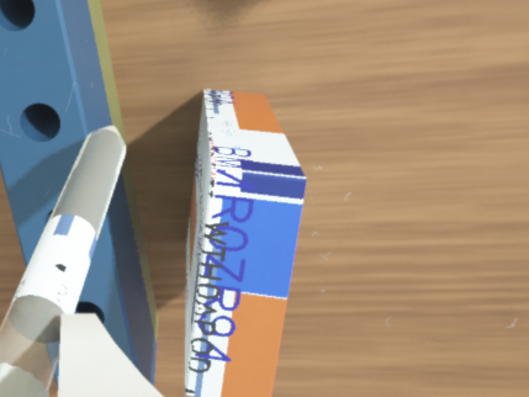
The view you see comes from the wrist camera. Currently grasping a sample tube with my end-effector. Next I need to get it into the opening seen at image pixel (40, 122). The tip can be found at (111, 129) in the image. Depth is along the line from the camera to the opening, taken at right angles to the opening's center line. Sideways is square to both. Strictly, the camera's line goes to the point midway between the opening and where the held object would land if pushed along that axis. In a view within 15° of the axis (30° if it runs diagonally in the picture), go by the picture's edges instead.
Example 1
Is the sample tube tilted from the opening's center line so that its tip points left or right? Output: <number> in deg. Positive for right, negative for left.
1

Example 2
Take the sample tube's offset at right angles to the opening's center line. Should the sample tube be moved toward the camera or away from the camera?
away from the camera

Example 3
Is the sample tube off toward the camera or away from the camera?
toward the camera

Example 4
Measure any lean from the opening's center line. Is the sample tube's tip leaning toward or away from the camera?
It's leaning toward the camera.
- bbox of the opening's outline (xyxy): [20, 103, 60, 141]
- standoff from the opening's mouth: 4 mm
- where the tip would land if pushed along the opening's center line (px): (113, 124)
